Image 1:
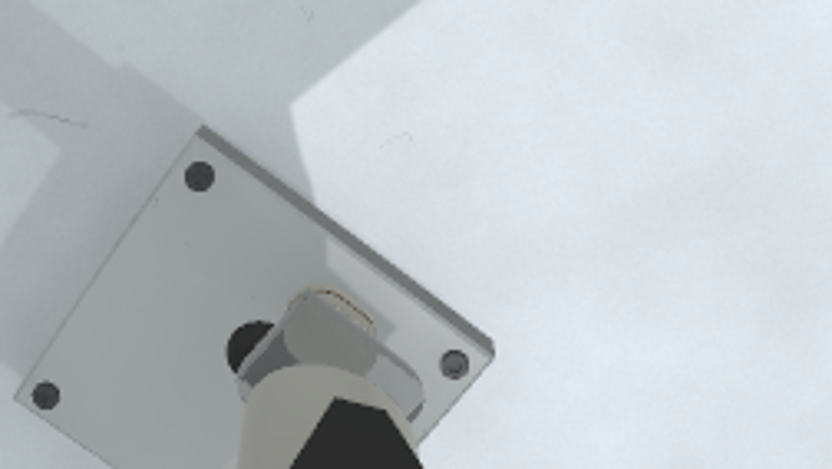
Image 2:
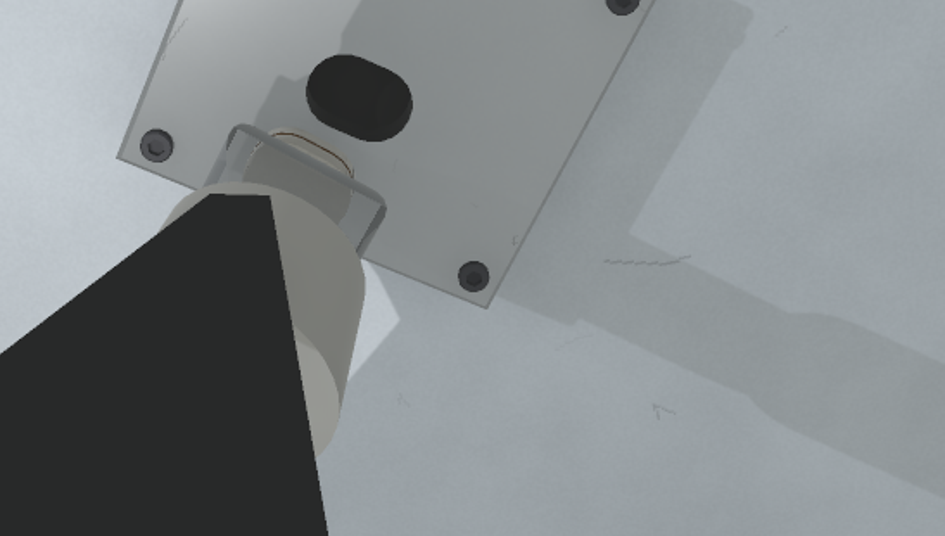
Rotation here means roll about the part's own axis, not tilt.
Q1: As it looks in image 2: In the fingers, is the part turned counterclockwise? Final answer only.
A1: no

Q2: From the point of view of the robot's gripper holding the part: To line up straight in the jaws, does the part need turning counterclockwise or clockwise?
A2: counterclockwise
